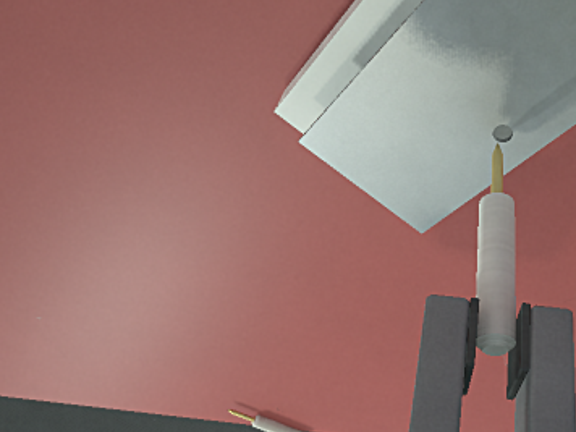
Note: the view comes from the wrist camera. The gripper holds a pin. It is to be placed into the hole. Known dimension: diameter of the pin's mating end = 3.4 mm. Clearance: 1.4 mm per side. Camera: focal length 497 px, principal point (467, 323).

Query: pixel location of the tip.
(497, 143)
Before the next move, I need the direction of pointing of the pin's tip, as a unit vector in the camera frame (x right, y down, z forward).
[0.04, -0.88, 0.48]
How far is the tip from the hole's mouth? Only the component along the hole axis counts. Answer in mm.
3 mm
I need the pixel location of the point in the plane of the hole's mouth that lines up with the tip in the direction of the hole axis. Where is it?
(497, 138)
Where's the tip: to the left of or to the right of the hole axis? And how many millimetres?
1 mm left
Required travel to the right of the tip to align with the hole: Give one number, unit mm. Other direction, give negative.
1
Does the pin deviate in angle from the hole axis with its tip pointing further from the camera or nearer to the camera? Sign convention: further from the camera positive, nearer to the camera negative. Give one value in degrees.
-6.8
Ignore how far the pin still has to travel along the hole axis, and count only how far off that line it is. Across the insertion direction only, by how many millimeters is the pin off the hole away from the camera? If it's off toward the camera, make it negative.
+2 mm
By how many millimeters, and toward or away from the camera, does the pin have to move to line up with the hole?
2 mm toward the camera.
